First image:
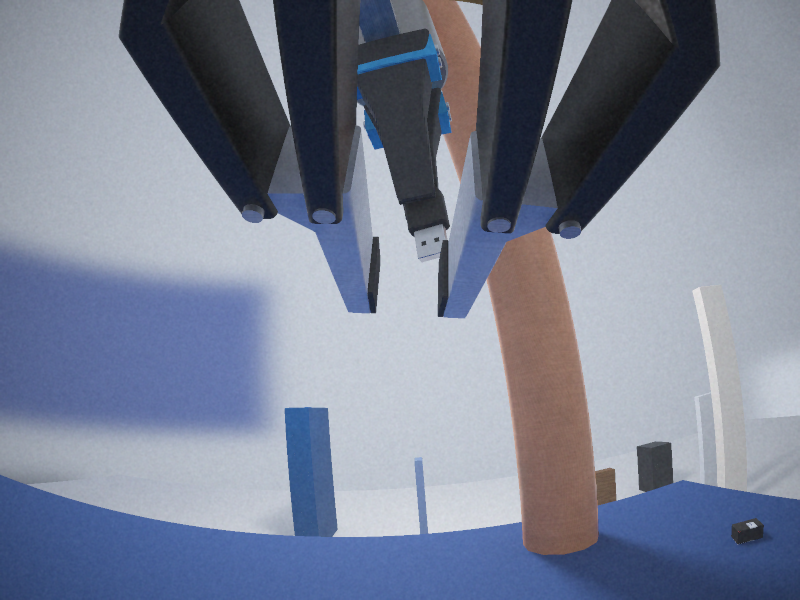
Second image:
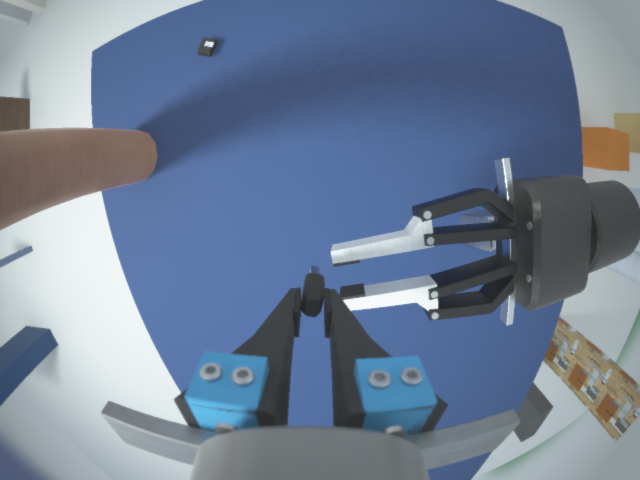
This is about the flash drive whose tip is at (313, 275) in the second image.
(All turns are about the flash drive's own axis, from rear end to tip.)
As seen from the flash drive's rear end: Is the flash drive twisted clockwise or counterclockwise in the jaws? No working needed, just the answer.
clockwise
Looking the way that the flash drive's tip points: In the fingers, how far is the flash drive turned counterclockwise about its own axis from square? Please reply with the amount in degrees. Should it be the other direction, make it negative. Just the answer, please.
-9
